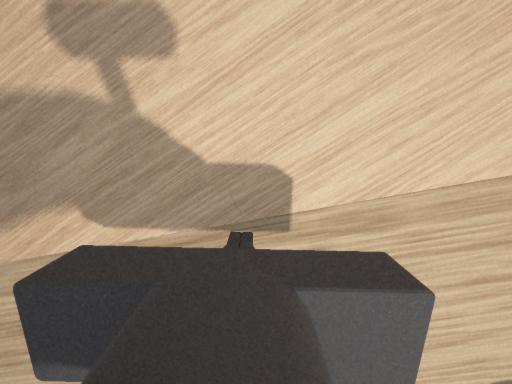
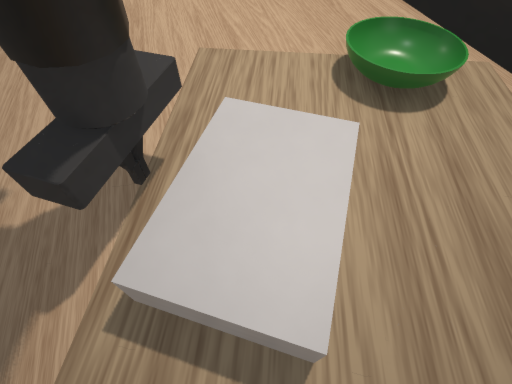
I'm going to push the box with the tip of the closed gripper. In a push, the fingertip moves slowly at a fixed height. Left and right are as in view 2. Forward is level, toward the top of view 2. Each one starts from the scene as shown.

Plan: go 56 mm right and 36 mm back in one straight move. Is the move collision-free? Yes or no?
No

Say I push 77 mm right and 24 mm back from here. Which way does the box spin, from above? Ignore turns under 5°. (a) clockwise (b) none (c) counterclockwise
b

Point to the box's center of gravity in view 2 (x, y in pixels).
(260, 201)
